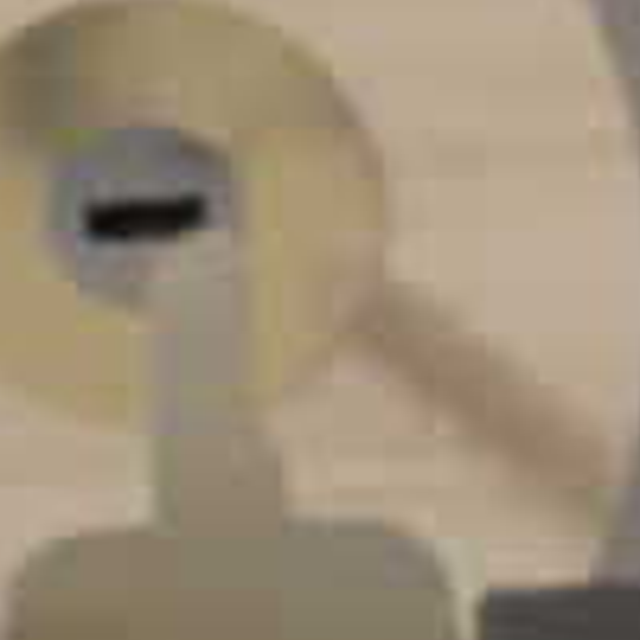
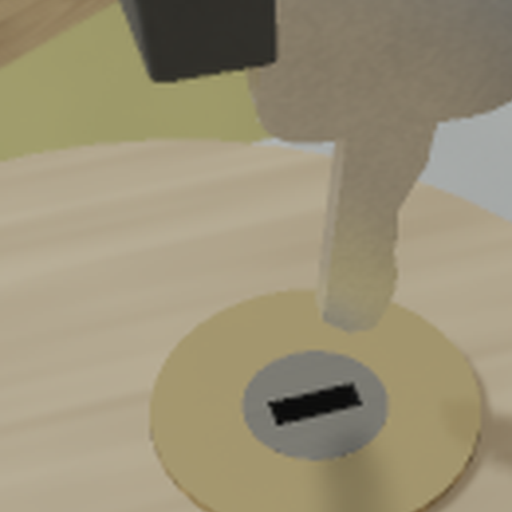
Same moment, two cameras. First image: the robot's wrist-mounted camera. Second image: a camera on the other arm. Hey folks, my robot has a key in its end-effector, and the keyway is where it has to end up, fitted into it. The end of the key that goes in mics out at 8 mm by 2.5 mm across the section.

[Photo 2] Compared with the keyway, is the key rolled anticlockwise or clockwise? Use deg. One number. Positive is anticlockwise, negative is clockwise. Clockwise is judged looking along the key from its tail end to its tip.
-2

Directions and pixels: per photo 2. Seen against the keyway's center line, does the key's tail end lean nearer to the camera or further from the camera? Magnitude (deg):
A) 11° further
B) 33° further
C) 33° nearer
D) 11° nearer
D

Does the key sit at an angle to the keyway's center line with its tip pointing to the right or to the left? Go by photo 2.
left

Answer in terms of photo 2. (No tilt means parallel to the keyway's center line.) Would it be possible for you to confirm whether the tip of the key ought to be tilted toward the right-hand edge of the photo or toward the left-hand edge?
It ought to be tilted toward the right-hand edge.

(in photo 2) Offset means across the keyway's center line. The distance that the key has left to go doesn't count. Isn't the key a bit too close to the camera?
No

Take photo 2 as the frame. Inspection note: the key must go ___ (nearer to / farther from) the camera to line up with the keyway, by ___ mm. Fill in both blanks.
Nearer to, 3 mm
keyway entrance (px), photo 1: (146, 219)
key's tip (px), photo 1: (212, 247)
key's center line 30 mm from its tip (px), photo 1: (226, 550)
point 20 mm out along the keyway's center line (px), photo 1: (139, 335)
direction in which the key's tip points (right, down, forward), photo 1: [-0.09, -0.46, 0.88]
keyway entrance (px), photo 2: (315, 404)
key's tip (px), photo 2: (358, 319)
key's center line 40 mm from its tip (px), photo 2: (404, 26)
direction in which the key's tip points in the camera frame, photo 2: [-0.07, 0.57, 0.82]
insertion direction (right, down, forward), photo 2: [0.00, 0.72, 0.70]
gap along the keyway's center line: 9 mm
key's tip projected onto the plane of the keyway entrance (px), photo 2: (356, 385)
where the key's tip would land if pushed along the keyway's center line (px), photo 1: (212, 200)
